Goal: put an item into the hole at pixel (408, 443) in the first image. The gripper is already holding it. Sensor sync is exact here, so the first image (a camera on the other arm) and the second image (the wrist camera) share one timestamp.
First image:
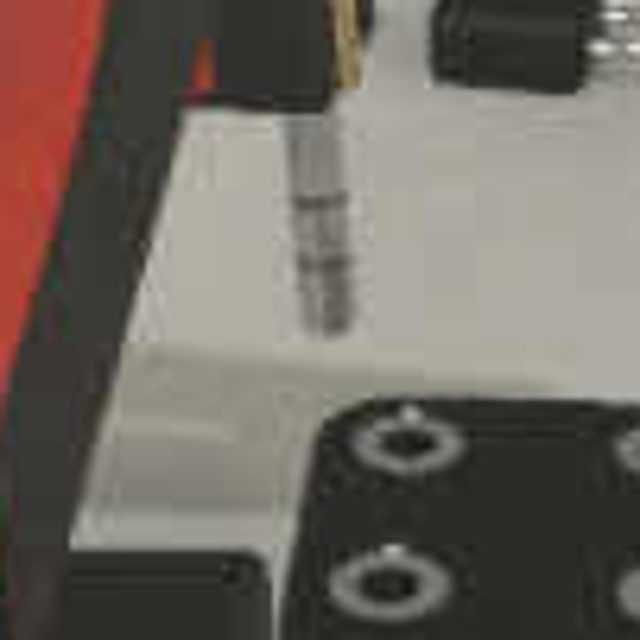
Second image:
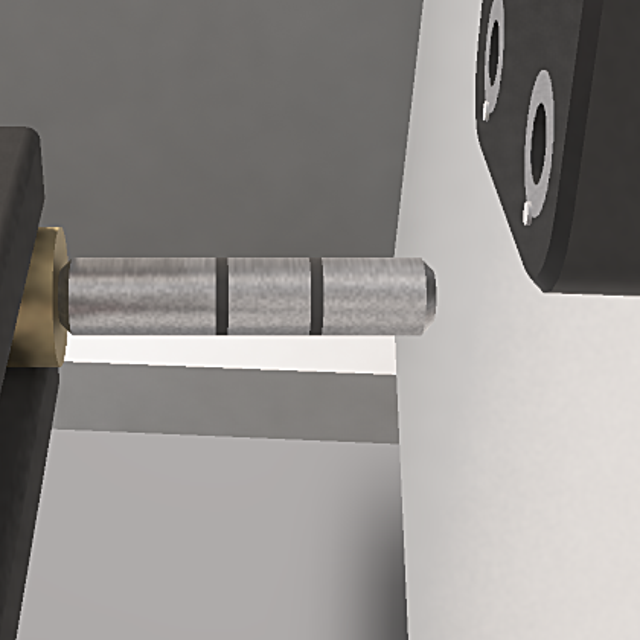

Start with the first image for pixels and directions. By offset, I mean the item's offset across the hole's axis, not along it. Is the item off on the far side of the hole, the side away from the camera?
Yes

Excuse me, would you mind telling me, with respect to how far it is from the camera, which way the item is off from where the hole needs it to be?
Too far from the camera

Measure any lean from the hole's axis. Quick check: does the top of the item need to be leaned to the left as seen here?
No.

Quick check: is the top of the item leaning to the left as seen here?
Yes.

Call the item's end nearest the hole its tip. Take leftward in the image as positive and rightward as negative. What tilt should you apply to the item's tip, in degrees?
4°

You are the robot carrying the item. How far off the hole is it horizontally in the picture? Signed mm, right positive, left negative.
-8.6 mm
